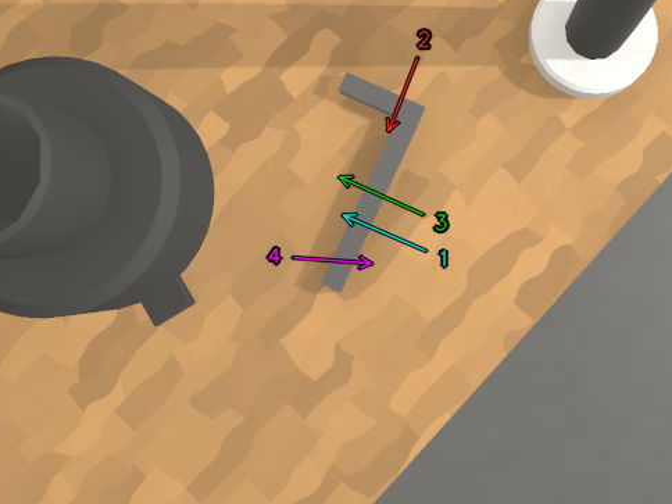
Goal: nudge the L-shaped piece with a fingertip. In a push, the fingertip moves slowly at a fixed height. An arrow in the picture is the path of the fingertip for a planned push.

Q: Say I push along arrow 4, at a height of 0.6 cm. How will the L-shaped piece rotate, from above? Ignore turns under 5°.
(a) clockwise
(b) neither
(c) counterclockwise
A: c

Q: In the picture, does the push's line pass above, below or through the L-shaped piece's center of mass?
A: Below it

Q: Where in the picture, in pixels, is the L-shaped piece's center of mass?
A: (373, 170)

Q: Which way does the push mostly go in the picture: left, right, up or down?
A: right

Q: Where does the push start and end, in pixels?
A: From (292, 257) to (371, 263)
